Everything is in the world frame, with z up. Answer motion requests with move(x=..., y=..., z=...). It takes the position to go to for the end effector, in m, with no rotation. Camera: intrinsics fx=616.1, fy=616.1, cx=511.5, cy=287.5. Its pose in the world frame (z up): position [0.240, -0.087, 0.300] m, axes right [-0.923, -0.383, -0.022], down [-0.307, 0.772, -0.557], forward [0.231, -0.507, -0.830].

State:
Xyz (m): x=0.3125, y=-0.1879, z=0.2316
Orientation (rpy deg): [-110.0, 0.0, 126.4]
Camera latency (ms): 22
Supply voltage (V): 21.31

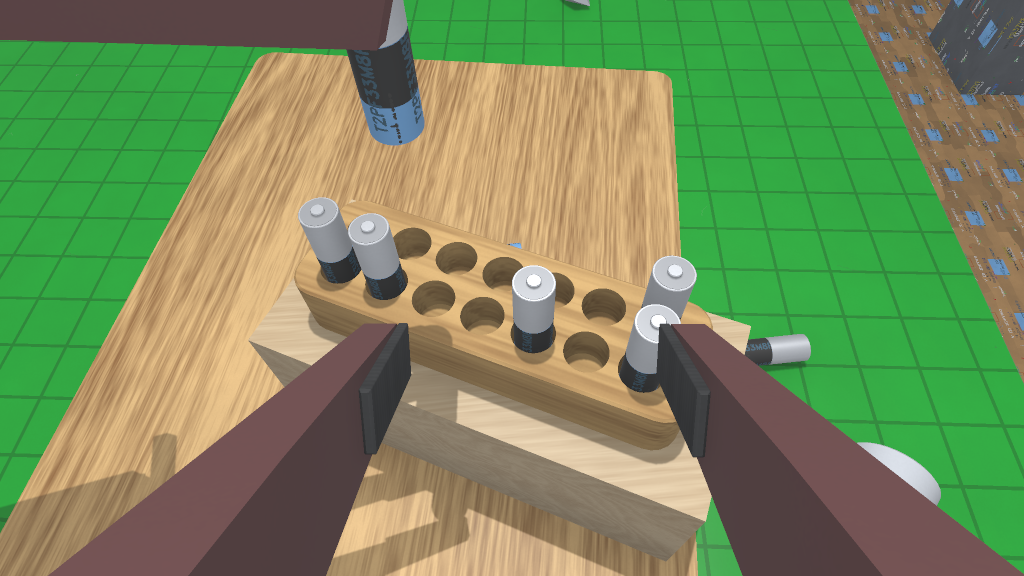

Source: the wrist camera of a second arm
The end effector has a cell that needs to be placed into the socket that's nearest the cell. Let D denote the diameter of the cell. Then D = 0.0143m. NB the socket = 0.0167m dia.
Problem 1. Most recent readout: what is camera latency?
22 ms
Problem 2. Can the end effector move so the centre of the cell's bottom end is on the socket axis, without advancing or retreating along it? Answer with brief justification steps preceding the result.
Now at x=0.3125, y=-0.1879, z=0.2316
Move by x=0.0038, y=-0.0032, z=0.0000
x: 0.3125 + 0.0038 = 0.3163
y: -0.1879 - 0.0032 = -0.1911
z: 0.2316 + 0.0000 = 0.2316
Answer: move(x=0.3163, y=-0.1911, z=0.2316)
